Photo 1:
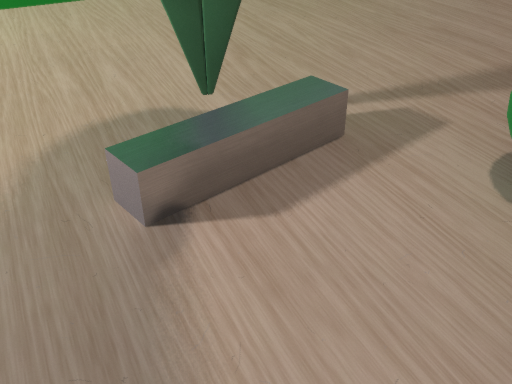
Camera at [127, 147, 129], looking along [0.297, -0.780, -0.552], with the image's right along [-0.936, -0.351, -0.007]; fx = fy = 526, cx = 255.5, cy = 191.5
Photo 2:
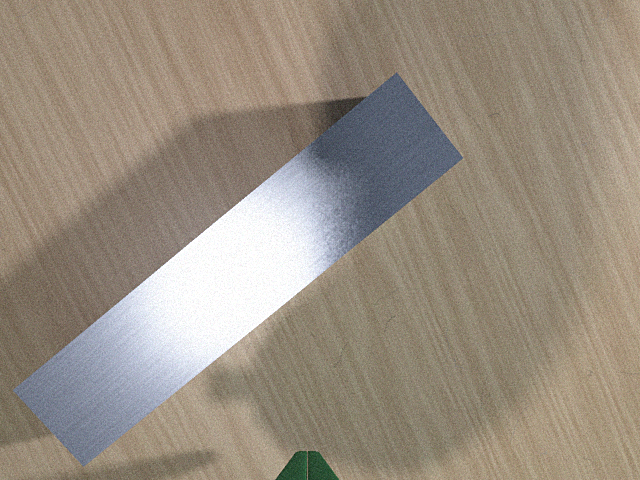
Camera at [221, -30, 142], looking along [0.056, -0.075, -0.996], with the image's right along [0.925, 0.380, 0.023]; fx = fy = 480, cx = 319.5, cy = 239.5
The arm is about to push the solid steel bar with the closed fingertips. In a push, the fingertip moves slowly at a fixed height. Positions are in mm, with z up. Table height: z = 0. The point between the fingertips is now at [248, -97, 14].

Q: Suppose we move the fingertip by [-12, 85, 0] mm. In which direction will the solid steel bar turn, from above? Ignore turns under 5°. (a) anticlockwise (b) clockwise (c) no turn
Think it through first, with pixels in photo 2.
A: The push goes from [307, 456] to [388, 151].
In photo 2, it goes mostly up.
The center of mass is at [242, 267].
The push's line passes right of the center of mass.
Pushing up, right of the center of mass, turns it counterclockwise.
Answer: a
